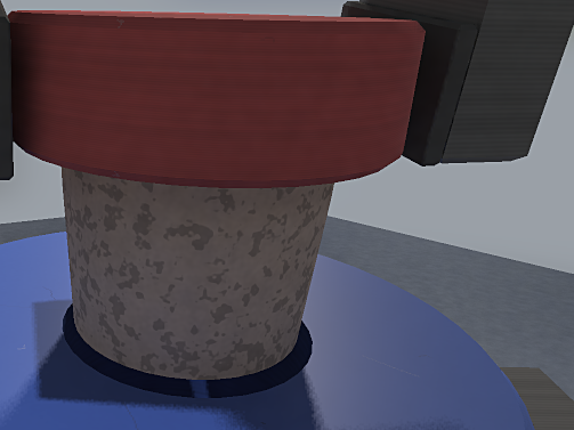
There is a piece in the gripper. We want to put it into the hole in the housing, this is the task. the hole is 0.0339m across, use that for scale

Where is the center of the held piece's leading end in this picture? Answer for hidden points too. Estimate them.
(183, 317)

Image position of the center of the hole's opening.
(184, 324)

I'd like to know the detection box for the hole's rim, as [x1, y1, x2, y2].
[62, 274, 311, 397]

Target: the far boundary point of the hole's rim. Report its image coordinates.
(188, 274)

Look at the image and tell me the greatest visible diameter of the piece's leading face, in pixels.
223

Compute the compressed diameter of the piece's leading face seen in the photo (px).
105

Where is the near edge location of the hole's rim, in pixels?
(179, 396)

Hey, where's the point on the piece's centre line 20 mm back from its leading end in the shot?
(193, 177)

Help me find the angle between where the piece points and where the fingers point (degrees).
6.0

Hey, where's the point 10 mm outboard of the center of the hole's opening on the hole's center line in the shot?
(189, 258)

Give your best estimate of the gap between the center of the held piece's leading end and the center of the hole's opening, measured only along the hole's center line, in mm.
1

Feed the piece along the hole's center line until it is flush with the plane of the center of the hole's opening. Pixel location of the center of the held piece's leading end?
(183, 324)

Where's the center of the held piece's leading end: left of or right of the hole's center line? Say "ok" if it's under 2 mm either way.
ok

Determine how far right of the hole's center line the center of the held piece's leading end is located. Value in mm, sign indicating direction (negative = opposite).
0

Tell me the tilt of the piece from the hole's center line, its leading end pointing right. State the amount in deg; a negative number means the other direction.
0.0

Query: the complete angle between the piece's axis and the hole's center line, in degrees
0.2
